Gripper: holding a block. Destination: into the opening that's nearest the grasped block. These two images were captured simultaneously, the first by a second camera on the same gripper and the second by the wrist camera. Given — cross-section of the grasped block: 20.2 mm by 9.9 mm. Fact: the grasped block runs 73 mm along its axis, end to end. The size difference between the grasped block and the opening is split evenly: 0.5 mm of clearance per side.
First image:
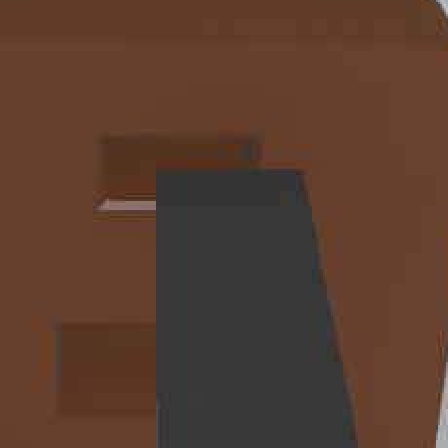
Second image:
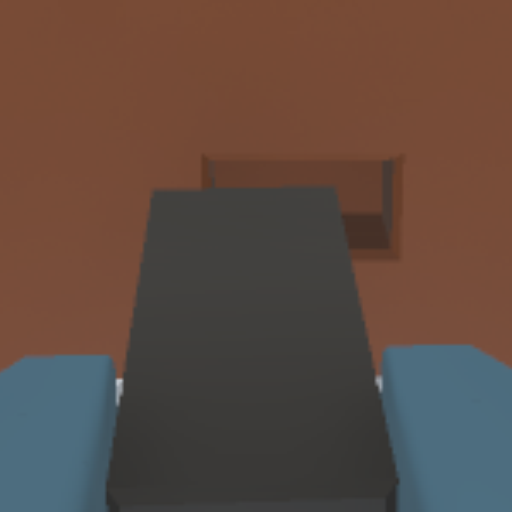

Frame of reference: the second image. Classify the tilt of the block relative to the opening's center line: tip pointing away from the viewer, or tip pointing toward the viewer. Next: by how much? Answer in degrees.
1° toward
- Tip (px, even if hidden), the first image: [227, 195]
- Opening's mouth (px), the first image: [179, 173]
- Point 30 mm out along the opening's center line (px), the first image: [186, 312]
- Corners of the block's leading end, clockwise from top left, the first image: [162, 171], [294, 171], [292, 219], [162, 219]
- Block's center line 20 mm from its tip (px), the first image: [236, 287]
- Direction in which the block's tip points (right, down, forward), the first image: [0.00, -0.37, 0.93]
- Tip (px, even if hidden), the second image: [245, 227]
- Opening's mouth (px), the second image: [302, 207]
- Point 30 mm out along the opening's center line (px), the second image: [311, 295]
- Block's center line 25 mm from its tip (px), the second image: [247, 307]
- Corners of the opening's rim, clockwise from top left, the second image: [210, 162], [394, 161], [391, 251], [212, 252]
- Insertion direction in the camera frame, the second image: [-0.04, -0.43, 0.90]
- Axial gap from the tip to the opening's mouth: 6.1 mm
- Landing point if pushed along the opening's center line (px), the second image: [245, 212]
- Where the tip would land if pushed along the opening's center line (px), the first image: [225, 170]
